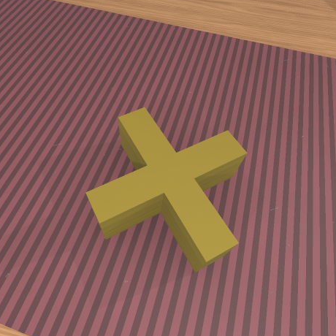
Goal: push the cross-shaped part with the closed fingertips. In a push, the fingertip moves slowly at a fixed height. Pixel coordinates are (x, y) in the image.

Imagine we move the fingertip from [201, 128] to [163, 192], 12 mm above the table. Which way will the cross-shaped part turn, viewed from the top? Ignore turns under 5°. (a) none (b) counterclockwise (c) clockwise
a

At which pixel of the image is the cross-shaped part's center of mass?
[168, 183]

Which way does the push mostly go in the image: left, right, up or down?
down
